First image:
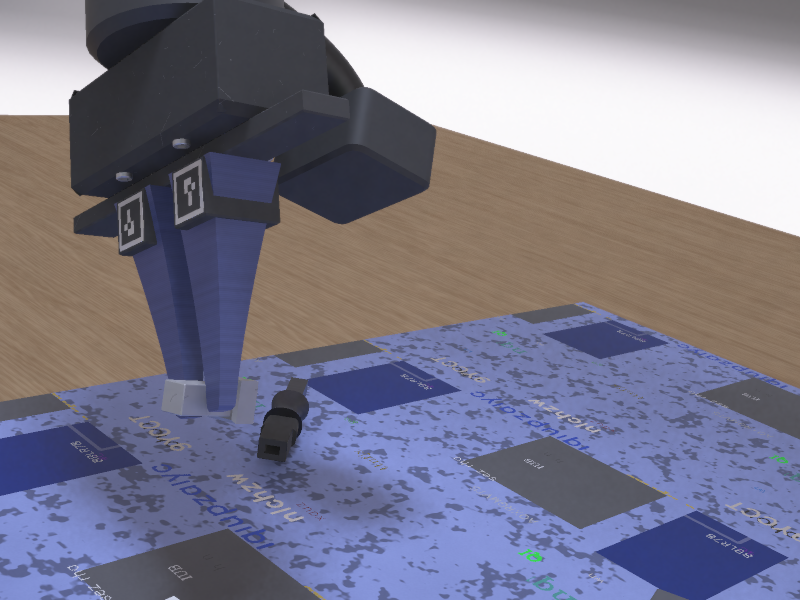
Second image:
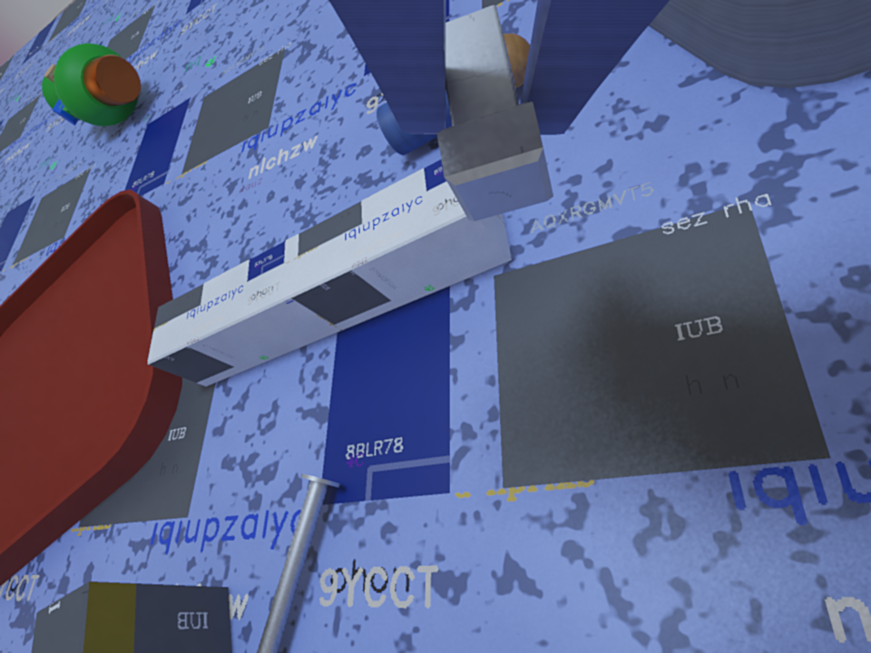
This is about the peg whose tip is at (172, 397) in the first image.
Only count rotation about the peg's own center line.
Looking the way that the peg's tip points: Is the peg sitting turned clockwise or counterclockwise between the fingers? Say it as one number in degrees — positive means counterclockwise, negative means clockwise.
+16
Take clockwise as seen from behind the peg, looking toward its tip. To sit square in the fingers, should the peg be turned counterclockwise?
no
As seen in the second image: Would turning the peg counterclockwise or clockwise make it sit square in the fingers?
clockwise
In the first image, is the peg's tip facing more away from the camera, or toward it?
toward
